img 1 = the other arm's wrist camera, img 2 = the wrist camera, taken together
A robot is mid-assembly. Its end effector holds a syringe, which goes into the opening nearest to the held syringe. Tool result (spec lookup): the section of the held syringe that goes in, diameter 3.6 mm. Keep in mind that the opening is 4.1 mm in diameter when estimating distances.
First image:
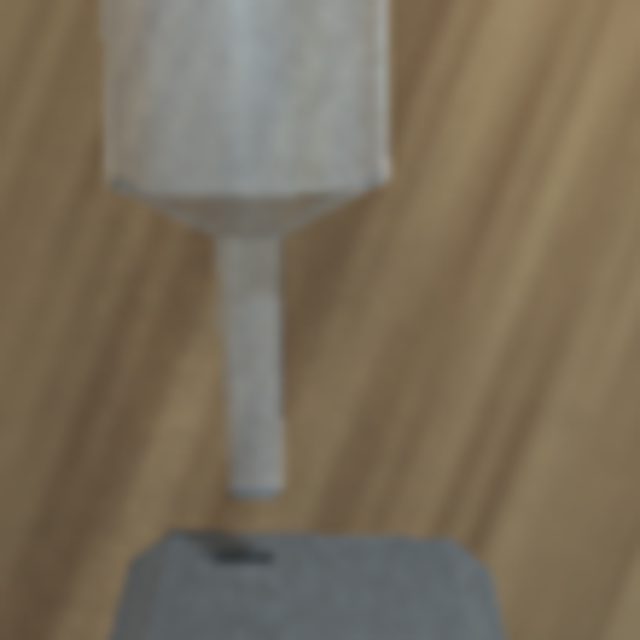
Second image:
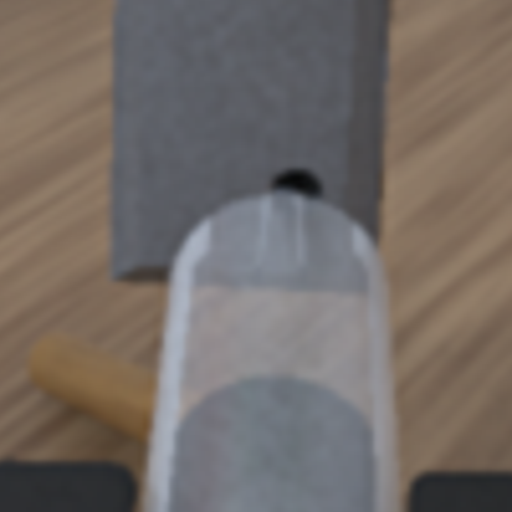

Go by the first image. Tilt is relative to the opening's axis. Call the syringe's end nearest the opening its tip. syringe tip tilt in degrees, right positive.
3

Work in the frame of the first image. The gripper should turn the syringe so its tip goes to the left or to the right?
So the tip goes to the left.

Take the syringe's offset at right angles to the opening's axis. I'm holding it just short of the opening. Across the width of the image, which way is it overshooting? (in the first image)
To the right.

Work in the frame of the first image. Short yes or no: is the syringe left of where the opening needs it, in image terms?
No
